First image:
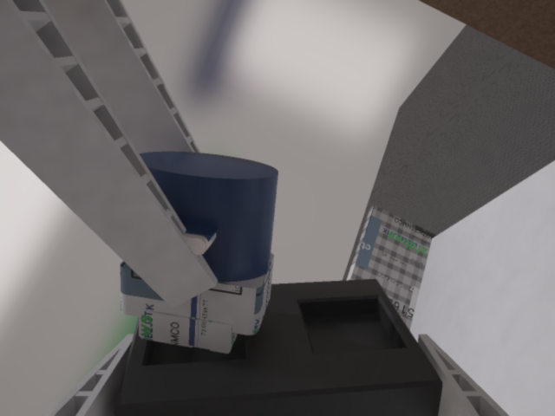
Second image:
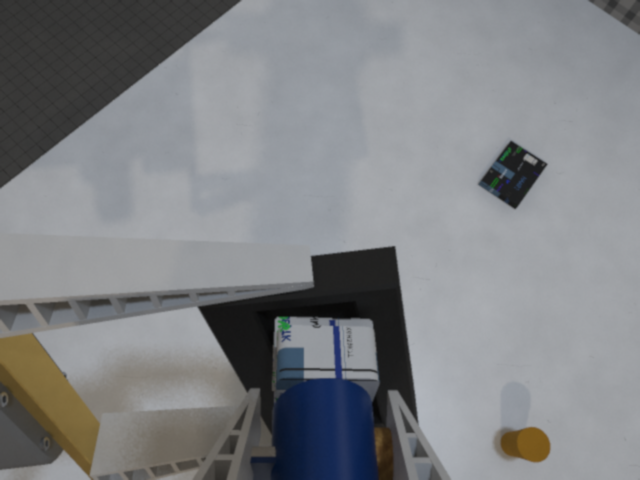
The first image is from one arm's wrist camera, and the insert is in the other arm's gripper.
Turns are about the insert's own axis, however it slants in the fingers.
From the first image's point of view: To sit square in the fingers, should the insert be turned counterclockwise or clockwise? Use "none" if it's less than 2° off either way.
Counterclockwise
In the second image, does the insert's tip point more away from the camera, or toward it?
Away
